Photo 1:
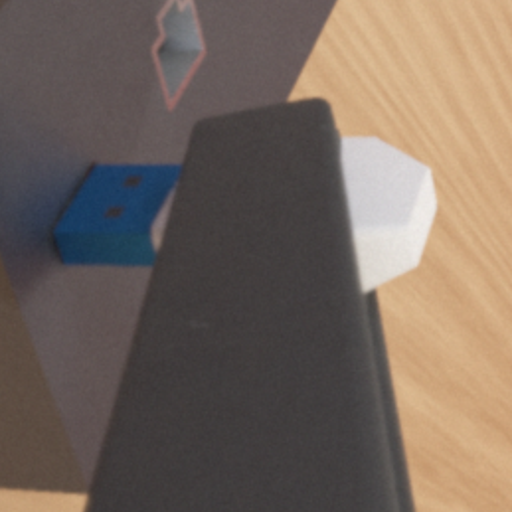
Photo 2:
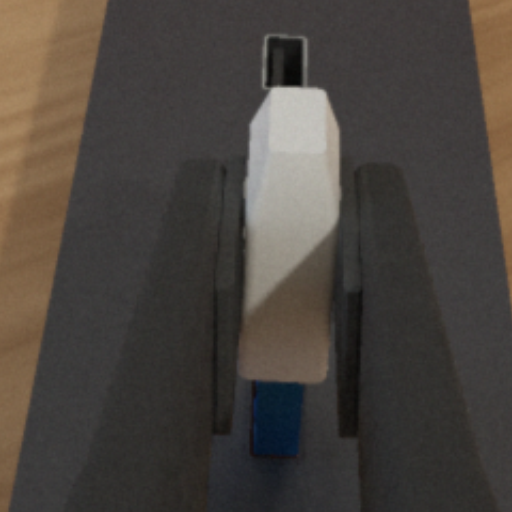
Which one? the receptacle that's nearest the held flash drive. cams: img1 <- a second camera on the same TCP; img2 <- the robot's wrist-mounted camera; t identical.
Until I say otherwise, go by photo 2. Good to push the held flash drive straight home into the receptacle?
Yes. It's lined up and straight, so guide it straight in.
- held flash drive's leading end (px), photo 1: [79, 213]
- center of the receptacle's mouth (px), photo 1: [78, 211]
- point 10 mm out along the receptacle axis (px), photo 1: [165, 212]
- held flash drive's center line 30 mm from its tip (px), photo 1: [354, 215]
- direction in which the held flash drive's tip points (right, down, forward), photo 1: [-0.94, 0.01, 0.33]
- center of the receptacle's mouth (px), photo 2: [274, 413]
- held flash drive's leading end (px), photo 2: [276, 413]
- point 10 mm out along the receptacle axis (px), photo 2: [279, 340]
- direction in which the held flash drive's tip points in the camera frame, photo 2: [-0.05, 0.83, 0.56]
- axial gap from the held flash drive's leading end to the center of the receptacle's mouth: 0 mm
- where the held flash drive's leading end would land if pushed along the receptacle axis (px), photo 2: [276, 414]
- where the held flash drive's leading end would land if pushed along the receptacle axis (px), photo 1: [78, 213]
